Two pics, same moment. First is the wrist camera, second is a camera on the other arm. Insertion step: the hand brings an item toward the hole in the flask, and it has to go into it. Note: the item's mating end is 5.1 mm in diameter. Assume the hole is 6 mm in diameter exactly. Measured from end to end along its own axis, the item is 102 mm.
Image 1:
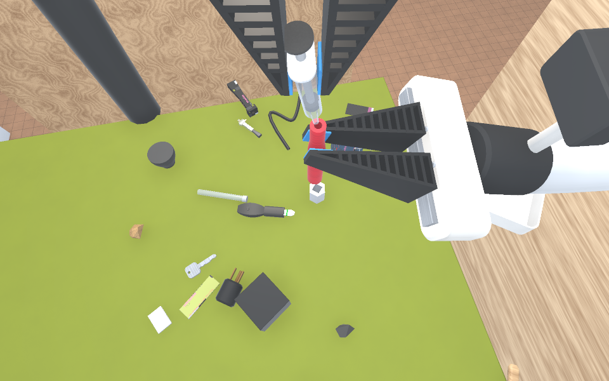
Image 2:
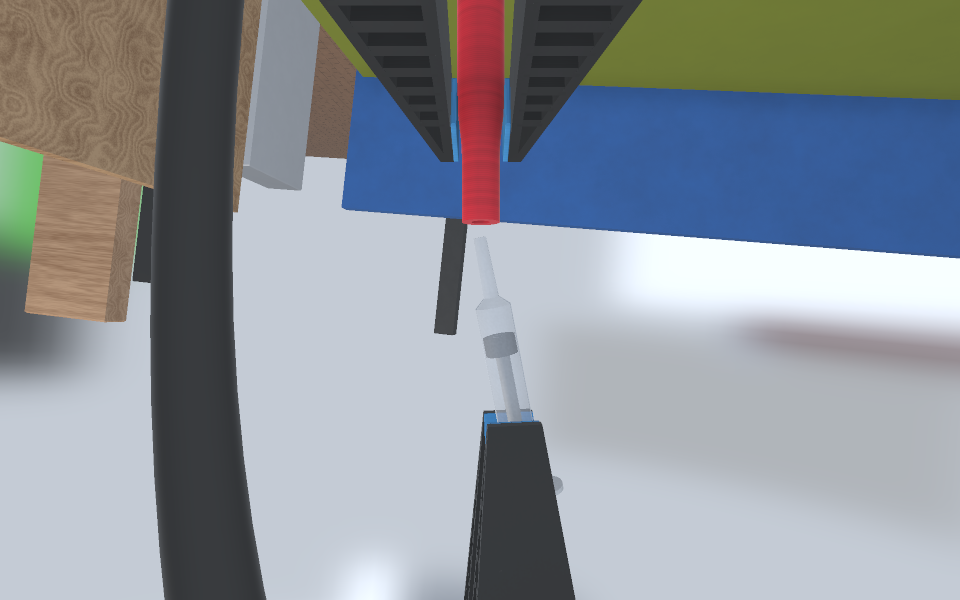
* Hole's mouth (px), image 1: [318, 125]
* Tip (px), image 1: [315, 121]
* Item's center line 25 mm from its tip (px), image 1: [312, 108]
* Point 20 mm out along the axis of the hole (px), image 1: [319, 110]
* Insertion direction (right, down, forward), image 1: [0.01, 0.33, 0.94]
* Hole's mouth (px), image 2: [480, 222]
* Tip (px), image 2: [479, 237]
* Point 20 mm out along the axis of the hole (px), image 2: [480, 285]
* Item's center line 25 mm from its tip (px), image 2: [494, 313]
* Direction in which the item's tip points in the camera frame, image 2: [-0.19, -0.98, -0.10]
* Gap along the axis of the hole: 4.6 mm
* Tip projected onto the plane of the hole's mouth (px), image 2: [479, 223]
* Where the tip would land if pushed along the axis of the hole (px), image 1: [315, 125]
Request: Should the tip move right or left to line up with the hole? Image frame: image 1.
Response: Right
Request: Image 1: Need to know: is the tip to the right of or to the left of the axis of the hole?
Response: Left
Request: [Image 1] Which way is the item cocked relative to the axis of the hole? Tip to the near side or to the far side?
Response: Far side
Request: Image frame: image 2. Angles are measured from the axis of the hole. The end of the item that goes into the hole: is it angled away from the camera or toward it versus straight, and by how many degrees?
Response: Toward the camera, 7°
